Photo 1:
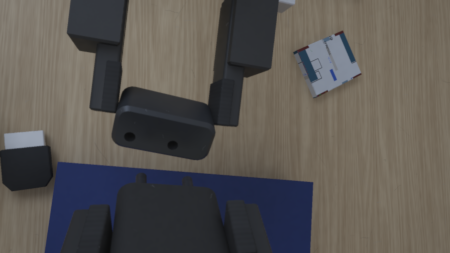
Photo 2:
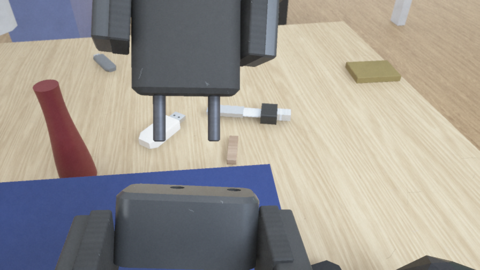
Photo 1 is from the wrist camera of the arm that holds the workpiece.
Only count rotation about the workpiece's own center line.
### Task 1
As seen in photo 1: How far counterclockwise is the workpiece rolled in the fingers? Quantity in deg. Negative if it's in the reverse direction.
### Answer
-9
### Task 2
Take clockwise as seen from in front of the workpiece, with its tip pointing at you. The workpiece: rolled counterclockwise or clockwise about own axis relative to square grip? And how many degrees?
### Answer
9 deg counterclockwise
